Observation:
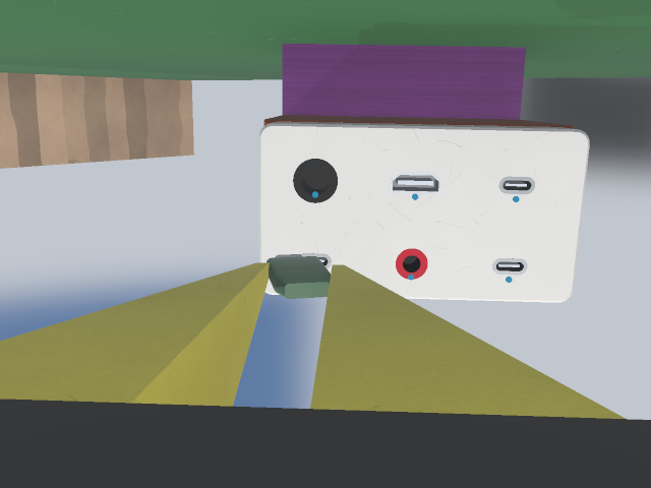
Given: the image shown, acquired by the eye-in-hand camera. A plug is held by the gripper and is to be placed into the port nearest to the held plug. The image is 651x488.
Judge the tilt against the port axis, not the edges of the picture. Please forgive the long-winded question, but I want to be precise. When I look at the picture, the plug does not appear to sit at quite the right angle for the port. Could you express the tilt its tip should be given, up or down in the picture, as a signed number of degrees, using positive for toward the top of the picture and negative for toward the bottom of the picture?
-2°
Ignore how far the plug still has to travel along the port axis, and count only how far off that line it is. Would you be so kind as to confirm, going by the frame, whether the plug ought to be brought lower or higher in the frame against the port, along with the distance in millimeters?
Lower, 7 mm
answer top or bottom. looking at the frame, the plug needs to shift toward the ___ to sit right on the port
bottom
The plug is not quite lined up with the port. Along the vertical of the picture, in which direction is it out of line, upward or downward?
Upward
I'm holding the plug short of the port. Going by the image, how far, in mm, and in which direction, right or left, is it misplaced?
6 mm, left
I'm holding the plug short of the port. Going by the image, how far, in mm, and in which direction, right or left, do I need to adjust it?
6 mm, right
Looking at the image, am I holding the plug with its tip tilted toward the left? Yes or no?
Yes
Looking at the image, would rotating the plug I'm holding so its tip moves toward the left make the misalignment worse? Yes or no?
Yes
